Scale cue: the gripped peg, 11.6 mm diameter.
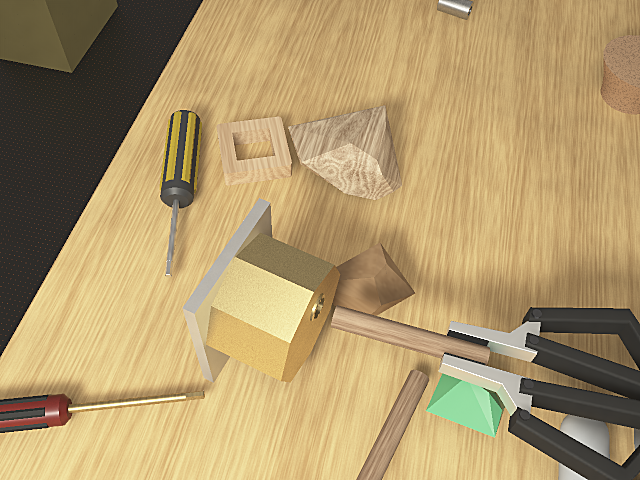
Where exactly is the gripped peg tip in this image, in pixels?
[334, 316]

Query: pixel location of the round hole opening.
[319, 308]

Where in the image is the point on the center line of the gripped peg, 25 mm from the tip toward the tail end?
[382, 329]

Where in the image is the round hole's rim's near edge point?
[317, 307]

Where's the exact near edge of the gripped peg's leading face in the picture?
[333, 315]

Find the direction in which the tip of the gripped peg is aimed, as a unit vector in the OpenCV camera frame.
[-0.96, -0.25, 0.15]

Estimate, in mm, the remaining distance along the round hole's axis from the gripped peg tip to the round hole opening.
8.3 mm

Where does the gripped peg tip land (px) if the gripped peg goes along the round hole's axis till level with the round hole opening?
[319, 309]

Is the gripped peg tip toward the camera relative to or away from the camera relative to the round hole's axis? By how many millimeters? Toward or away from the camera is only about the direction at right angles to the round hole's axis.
Hard to tell from this view: somewhere between 0.0 mm and 12.0 mm away. I'd look again from closer, or from another side.

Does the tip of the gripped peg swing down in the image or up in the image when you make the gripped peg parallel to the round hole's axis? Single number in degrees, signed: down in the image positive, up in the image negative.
-8.6

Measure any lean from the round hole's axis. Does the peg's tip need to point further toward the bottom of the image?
No

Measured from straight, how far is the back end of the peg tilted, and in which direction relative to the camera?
3.9°, away from the camera
